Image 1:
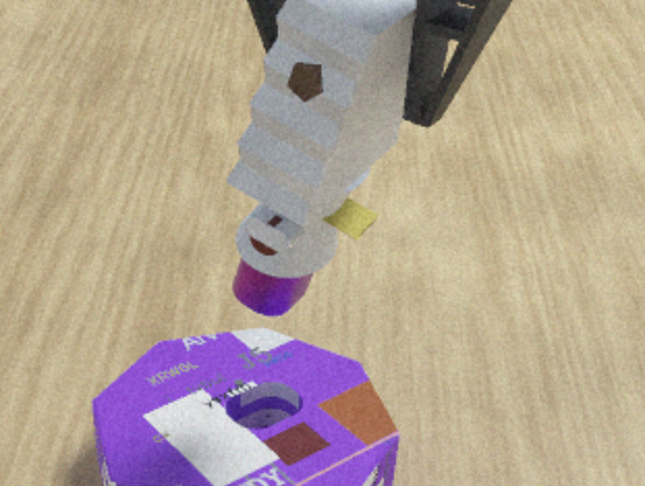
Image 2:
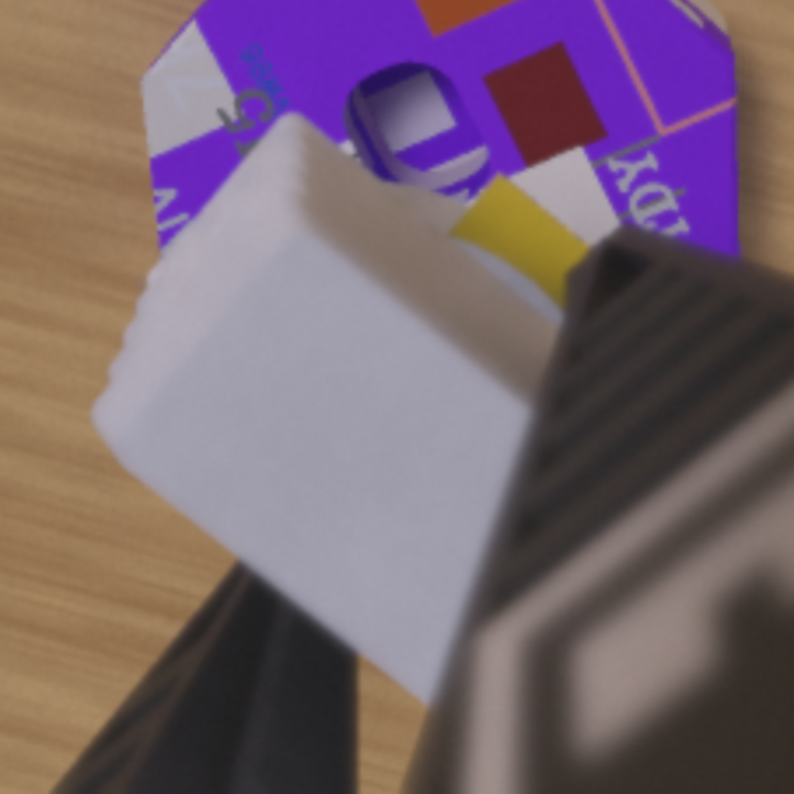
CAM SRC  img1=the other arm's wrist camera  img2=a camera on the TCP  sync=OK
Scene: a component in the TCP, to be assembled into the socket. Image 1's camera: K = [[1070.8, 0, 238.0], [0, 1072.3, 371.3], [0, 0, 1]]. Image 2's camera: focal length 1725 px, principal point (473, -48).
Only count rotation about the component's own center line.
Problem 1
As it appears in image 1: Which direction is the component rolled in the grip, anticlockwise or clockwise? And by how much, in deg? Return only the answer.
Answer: Anticlockwise, 7 degrees

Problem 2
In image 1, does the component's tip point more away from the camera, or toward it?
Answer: Away

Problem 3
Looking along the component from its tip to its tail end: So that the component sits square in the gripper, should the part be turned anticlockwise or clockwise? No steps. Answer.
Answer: Anticlockwise
